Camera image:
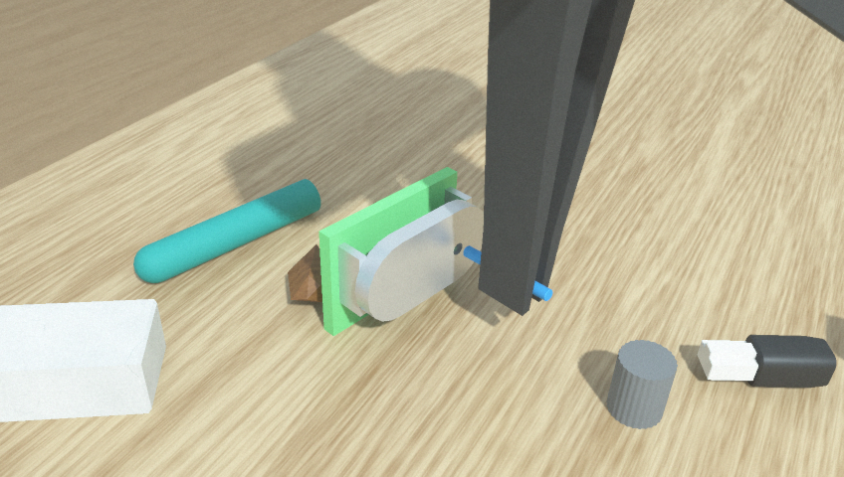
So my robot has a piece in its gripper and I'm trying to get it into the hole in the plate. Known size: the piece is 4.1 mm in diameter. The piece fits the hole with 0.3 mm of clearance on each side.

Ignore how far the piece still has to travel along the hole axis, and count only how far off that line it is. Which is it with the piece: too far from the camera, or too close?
Too close to the camera, 1.3 mm.

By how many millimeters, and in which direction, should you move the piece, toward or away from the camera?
1.3 mm away from the camera

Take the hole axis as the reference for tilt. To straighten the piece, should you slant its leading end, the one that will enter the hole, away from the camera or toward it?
toward

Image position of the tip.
(466, 250)

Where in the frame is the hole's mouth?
(458, 249)

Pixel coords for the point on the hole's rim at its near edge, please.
(455, 247)

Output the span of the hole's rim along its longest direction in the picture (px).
13

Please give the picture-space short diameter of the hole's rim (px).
7

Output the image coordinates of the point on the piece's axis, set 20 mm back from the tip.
(510, 274)

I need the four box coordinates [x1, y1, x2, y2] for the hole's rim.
[453, 242, 462, 255]

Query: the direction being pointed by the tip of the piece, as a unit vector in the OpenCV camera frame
[-0.68, -0.38, 0.63]

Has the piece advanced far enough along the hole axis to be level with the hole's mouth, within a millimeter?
no

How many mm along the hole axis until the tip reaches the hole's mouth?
4.3 mm

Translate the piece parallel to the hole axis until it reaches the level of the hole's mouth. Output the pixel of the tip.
(457, 245)

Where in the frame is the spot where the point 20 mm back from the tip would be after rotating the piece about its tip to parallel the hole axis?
(512, 276)
